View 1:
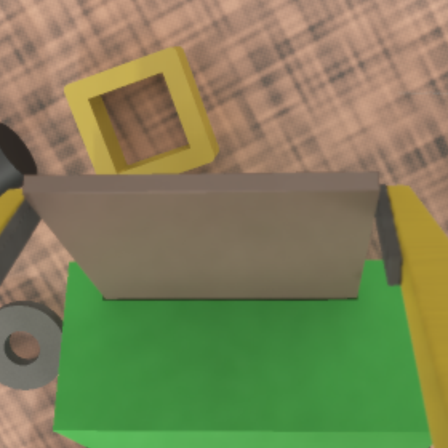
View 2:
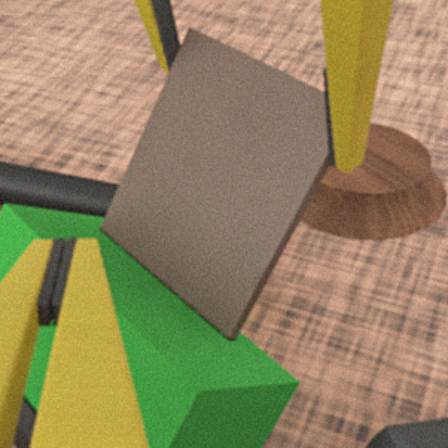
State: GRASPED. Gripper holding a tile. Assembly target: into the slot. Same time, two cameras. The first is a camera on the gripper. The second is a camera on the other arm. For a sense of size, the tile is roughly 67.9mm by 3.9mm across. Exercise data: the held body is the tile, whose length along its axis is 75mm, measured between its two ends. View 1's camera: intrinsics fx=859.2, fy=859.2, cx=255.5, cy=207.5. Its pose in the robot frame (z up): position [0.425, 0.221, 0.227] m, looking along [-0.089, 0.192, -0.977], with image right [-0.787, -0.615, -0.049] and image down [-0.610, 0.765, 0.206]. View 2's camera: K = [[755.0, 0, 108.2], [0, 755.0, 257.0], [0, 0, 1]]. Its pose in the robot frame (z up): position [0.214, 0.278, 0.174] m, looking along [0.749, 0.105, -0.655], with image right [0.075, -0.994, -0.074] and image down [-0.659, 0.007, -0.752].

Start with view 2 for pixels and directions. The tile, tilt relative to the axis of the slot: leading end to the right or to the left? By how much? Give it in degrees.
0°
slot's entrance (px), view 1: (229, 291)
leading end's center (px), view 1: (230, 291)
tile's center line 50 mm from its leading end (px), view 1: (212, 227)
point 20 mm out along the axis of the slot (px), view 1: (223, 268)
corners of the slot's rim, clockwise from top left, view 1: (105, 283), (356, 282), (357, 298), (103, 299)
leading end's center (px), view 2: (162, 279)
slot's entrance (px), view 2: (162, 279)
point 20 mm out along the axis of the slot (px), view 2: (188, 226)
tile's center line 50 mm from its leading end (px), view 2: (229, 140)
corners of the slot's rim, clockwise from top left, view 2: (98, 228), (107, 229), (237, 339), (228, 339)
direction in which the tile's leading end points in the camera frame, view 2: [-0.39, 0.86, 0.33]
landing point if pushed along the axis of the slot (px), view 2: (162, 279)
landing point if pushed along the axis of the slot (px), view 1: (230, 291)
